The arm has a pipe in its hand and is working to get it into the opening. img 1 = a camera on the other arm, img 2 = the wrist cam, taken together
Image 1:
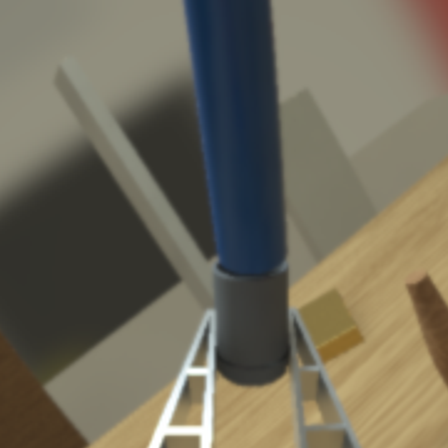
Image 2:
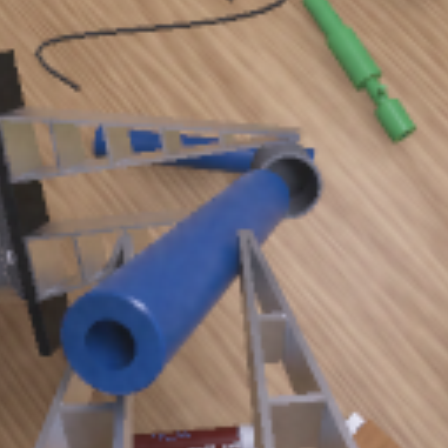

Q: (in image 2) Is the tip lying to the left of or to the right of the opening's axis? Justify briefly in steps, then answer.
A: Tip at (260, 199), opening at (288, 186)
Gap along the axis ≈ 6.9 mm
Pushed straight in, it lands at (259, 194)
Its miss has a component of 29.2 px to the left
Scale that way ≈ 3.24 px/mm
Offset = 29.2 / 3.24 = 9.0 mm
Final answer: left
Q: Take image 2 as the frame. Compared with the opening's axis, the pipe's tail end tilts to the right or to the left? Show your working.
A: Tip at (260, 199)
50 mm back along its center line: (219, 239)
If it were straight, that would be at (271, 243)
The difference has a component of 51.1 px to the left
At about 4.19 px/mm, that's 51.1 / 4.19 = 12.2 mm
Its tail end leans asin(12.2 / 50) = 14° that way, so its tip points to the right
Final answer: left
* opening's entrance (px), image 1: (250, 264)
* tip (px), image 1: (253, 252)
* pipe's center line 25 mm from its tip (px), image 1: (244, 164)
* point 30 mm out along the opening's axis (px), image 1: (246, 156)
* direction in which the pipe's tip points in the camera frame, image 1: [0.11, 0.80, 0.59]
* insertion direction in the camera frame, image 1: [0.05, 0.92, 0.39]
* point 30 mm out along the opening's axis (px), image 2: (298, 208)
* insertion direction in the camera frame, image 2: [0.09, -0.18, 0.98]
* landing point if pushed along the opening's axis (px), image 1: (253, 278)
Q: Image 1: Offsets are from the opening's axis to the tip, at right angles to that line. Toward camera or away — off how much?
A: 9.3 mm toward the camera.
